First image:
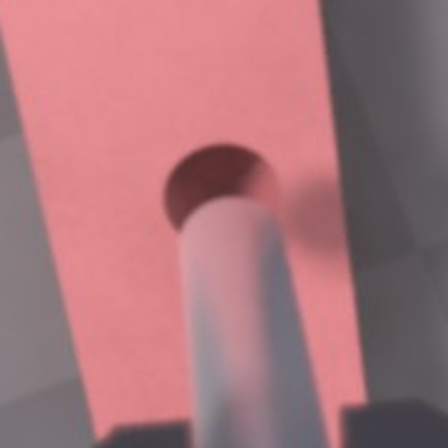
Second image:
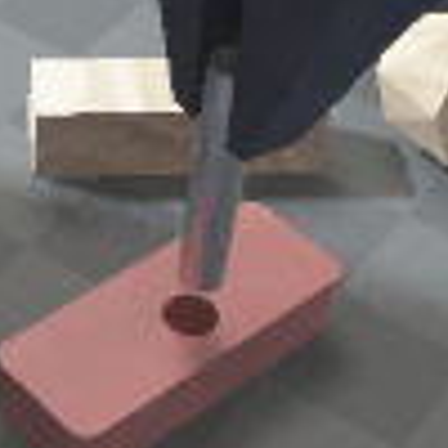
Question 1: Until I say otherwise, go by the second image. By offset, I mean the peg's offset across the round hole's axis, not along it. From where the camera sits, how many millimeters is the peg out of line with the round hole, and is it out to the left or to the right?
0.7 mm, to the right
